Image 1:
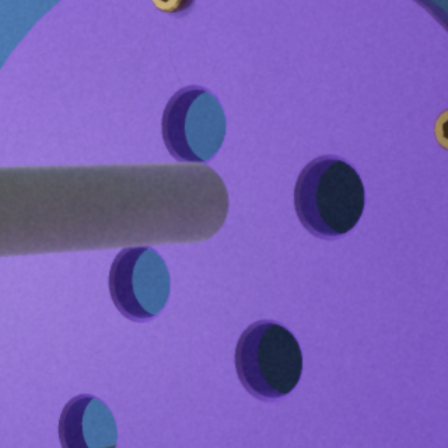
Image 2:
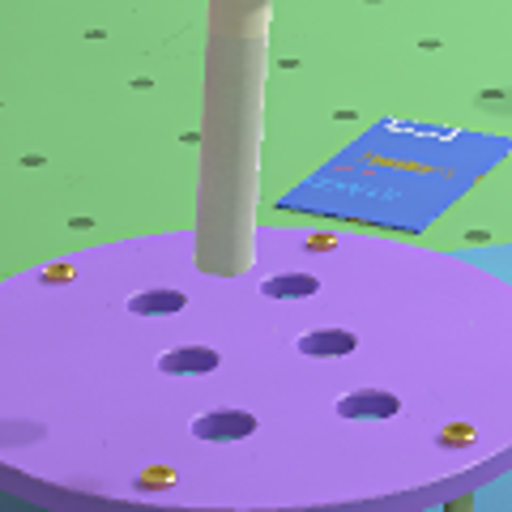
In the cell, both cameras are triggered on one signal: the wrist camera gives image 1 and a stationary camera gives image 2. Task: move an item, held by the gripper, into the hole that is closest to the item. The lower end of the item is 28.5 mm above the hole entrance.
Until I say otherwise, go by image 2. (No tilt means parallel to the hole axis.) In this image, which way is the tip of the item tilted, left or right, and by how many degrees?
Left, 5 degrees

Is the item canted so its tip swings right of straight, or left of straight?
Left

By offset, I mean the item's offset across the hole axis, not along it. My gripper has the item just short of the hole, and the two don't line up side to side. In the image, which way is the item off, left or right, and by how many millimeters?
Right, 1 mm

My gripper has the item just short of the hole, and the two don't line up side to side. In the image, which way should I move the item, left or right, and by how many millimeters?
Left, 1 mm

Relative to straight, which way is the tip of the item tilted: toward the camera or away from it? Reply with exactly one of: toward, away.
toward

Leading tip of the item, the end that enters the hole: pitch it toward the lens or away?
Away

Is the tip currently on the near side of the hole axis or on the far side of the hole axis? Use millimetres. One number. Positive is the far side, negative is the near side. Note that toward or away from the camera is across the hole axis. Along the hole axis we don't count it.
0

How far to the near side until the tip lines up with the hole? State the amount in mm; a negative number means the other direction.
0
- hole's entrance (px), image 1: (329, 197)
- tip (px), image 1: (201, 201)
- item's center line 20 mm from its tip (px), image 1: (82, 207)
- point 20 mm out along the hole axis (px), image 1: (246, 200)
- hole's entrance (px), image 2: (222, 424)
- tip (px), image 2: (222, 267)
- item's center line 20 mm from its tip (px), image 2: (230, 149)
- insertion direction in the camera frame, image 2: [0.00, 0.91, 0.41]
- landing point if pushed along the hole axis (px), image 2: (225, 423)
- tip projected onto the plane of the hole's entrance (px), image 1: (324, 197)
